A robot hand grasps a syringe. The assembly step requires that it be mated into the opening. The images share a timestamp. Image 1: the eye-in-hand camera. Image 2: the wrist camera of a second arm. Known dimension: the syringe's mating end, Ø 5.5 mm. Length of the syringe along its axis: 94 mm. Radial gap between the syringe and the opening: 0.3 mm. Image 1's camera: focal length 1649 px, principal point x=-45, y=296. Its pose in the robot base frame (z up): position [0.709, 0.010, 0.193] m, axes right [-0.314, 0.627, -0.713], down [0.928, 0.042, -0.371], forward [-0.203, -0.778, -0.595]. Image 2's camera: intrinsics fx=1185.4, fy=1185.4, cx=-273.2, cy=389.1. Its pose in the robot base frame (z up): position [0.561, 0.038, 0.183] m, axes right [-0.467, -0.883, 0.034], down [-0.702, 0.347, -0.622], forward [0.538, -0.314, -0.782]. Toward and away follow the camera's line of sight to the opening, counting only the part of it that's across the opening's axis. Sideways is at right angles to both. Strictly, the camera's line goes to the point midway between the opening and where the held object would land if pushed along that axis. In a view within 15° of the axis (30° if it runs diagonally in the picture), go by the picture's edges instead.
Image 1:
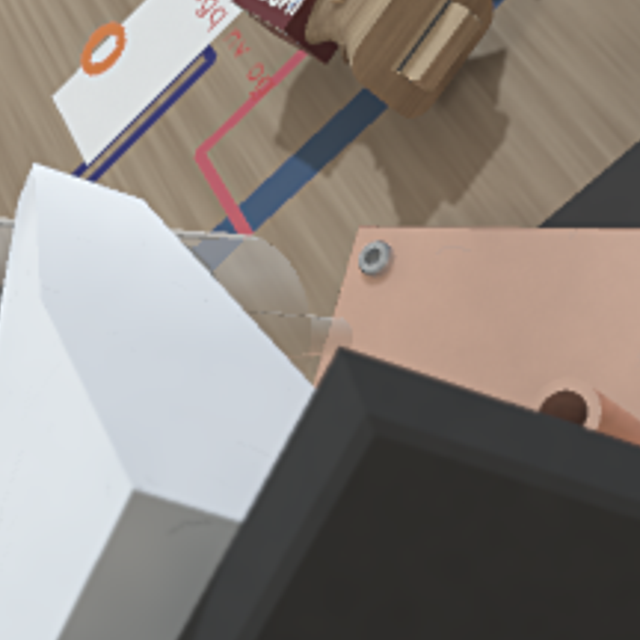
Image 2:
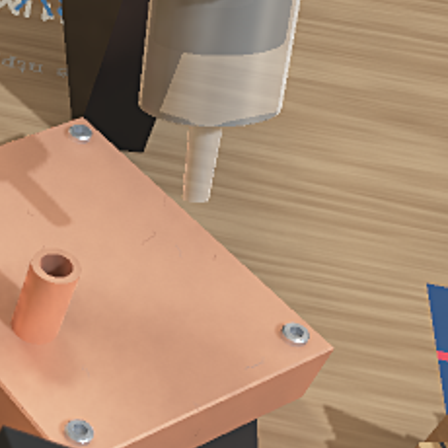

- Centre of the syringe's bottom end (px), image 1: x=339, y=336
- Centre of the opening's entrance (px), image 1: x=562, y=415
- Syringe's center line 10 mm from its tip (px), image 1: x=280, y=335
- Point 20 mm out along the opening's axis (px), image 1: x=466, y=352
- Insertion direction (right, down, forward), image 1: [0.71, 0.37, 0.59]
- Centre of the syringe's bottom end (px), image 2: x=195, y=198
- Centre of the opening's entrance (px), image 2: x=56, y=265
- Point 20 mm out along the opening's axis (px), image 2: x=86, y=180
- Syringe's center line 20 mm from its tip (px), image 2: x=211, y=87
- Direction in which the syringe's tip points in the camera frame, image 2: [0.08, 0.85, 0.52]
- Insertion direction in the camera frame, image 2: [-0.03, 0.62, 0.78]
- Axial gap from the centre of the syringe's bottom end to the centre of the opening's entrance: 0.96 cm
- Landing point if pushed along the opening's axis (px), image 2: x=177, y=237
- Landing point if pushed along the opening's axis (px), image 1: x=384, y=364

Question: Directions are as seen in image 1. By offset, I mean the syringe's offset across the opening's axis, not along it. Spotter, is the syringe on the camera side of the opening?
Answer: No

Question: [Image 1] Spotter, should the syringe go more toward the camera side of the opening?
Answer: Yes

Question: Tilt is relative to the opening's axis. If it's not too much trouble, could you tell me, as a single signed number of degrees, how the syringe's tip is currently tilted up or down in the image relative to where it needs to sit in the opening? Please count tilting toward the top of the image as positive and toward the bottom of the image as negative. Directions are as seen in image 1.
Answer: +20°

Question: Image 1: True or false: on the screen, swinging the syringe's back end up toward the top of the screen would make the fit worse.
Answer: False
